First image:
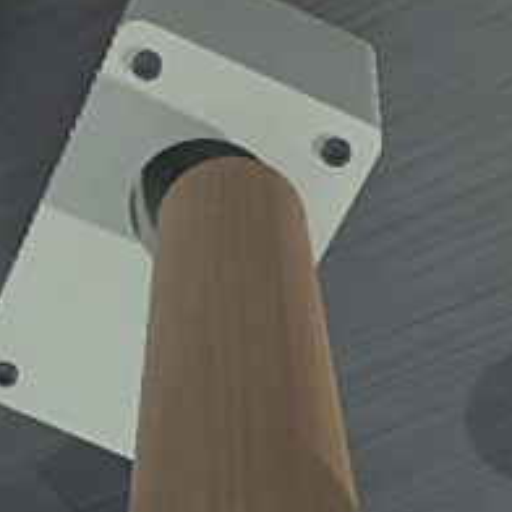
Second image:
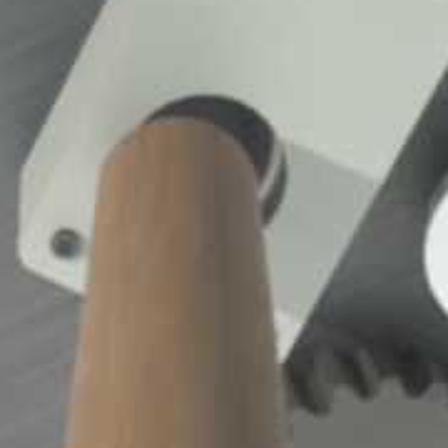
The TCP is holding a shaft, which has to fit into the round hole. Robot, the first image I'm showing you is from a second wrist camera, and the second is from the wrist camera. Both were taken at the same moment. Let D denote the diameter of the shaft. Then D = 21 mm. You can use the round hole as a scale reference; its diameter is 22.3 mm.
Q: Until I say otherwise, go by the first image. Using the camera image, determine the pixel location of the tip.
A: (231, 228)
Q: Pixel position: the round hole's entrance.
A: (206, 211)
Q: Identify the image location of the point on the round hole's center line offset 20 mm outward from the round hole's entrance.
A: (195, 272)
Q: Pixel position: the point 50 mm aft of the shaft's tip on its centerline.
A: (238, 387)
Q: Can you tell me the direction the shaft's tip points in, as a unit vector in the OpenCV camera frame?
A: [0.03, -0.39, 0.92]
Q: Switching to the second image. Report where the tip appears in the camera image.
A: (177, 194)
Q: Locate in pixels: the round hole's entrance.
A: (204, 175)
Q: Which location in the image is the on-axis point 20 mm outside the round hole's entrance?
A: (218, 218)
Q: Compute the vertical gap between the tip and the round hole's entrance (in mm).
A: 7 mm
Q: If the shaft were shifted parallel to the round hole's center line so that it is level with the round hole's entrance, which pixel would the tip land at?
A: (173, 179)
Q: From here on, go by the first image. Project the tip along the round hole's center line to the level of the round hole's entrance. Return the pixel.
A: (234, 207)
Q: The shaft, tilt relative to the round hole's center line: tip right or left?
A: left
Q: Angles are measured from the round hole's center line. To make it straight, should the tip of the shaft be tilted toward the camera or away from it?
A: The tip should be tilted 5.3° toward the camera.
